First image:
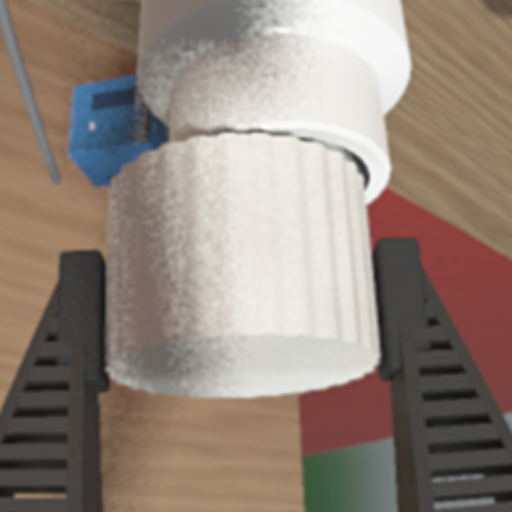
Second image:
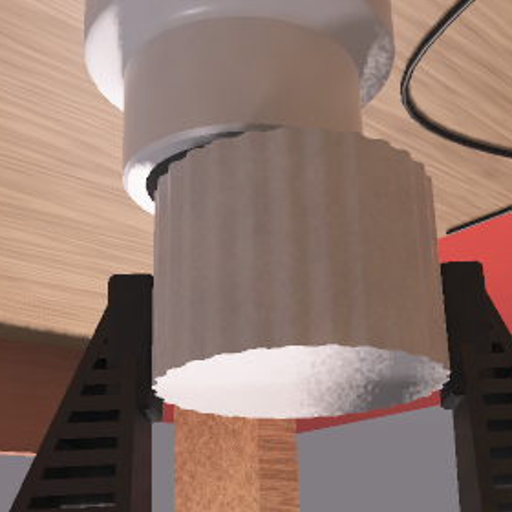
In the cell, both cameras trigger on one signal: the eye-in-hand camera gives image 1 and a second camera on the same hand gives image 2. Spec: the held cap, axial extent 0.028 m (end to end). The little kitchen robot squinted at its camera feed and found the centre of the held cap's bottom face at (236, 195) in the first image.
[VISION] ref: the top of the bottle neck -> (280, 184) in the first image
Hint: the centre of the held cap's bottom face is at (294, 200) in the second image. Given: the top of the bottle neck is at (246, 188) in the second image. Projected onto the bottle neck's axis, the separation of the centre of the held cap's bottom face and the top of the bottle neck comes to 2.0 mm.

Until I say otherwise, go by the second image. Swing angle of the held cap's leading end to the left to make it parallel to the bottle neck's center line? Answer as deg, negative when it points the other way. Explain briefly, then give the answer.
Leading end at (294, 200)
20 mm back along its center line: (300, 332)
If it were straight, that would be at (301, 333)
The difference has a component of 1.4 px to the left
At about 7.27 px/mm, that's 1.4 / 7.27 = 0.2 mm
Its back end leans asin(0.2 / 20) = 1° that way, so its leading end points to the right
So: 1

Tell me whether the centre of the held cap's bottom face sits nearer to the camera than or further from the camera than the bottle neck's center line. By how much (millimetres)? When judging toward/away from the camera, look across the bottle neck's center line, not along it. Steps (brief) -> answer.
The second image: leading end at (294, 200), bottle neck at (246, 188)
The first image: leading end at (236, 195), bottle neck at (280, 184)
Let g be the gap along the axis, d the offset away from the second image's camera, and s the offset to the right in the second image
s ≈ 6.9 mm
In the second image it looks 1.8 mm out along the axis: 0.9 g + 0.43 d - 0.01 s = 1.8
In the first image it looks 1.4 mm out along the axis: 0.88 g - 0.47 d - 0.04 s = 1.4
Solving: g = 2.0 mm, d = 0.2 mm
So: further, 0.2 mm
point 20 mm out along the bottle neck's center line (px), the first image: (286, 303)
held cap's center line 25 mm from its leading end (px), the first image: (242, 351)
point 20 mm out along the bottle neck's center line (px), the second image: (250, 321)
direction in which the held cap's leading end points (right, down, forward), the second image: [-0.05, -0.95, 0.30]
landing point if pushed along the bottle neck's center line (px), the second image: (294, 187)
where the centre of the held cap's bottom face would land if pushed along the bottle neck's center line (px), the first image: (236, 184)
